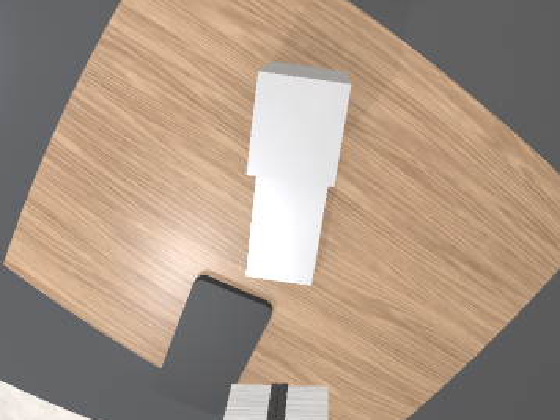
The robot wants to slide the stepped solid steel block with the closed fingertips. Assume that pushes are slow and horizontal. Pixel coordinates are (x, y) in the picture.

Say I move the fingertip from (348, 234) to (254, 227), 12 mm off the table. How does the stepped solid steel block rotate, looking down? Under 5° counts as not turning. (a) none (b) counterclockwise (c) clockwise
c
